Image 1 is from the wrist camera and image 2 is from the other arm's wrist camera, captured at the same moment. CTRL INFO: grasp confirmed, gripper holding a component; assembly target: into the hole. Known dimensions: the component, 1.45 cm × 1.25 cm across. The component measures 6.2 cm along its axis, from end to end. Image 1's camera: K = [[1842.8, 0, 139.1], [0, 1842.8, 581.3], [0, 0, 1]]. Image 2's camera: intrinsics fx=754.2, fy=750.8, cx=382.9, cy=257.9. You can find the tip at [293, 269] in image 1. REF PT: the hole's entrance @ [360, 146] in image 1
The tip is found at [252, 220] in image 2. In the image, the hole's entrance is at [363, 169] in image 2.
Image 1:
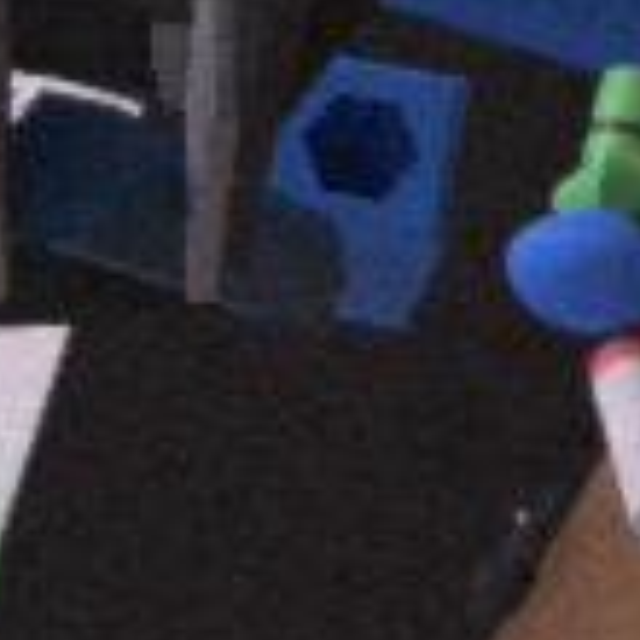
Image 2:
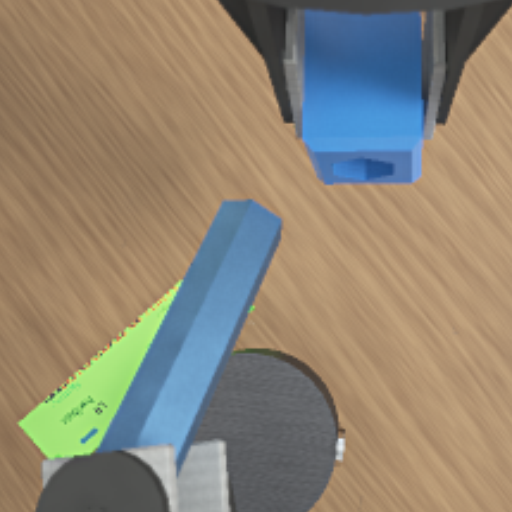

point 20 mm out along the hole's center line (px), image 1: [385, 74]
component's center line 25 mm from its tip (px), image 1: [216, 236]
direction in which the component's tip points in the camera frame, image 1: [0.40, -0.02, 0.92]
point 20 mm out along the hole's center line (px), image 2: [363, 260]
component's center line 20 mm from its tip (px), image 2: [214, 300]
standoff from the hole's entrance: 13 mm
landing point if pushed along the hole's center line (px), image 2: [254, 161]
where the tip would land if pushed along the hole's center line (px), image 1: [282, 304]
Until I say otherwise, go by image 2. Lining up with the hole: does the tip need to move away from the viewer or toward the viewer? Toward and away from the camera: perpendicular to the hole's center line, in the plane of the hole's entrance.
away
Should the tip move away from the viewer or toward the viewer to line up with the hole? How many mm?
3 mm away
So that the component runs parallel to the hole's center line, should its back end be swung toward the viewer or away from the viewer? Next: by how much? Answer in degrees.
21° away
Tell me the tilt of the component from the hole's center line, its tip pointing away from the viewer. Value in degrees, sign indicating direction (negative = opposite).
21
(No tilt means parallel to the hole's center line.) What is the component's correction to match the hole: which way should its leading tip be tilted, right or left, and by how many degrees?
Left, 18 degrees
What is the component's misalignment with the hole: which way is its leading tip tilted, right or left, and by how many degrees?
Right, 18 degrees
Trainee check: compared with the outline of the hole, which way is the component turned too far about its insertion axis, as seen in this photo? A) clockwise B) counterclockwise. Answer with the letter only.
A
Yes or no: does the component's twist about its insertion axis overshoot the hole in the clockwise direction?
Yes
